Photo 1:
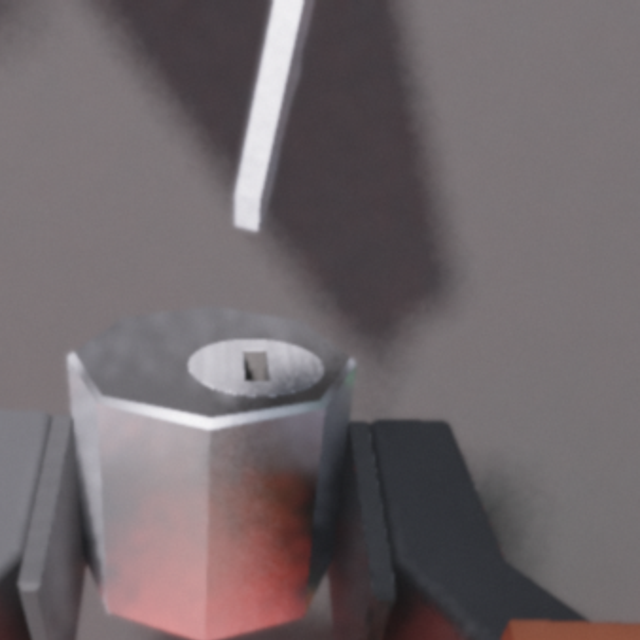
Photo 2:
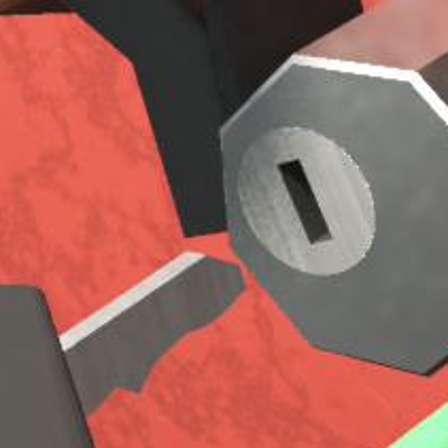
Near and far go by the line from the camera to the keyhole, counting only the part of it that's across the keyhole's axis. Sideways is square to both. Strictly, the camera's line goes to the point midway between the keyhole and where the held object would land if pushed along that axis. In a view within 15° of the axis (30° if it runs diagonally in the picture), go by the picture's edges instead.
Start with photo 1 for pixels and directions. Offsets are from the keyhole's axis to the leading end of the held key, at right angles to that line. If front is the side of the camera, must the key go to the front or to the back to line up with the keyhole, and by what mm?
To the front, 1.2 mm.

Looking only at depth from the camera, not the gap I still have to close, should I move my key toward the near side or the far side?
Toward the near side.

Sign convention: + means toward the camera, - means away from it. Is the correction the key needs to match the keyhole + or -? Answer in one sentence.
The correction is +.

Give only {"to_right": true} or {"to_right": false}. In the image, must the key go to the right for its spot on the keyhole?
{"to_right": true}

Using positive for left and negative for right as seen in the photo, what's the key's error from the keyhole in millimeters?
+1.3 mm

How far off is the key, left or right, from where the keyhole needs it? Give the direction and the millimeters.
1.3 mm left

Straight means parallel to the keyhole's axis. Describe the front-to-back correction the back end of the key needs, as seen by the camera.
Leaning toward the camera

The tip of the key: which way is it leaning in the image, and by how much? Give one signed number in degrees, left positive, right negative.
10°

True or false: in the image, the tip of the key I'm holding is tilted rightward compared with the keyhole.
False

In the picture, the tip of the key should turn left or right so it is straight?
right
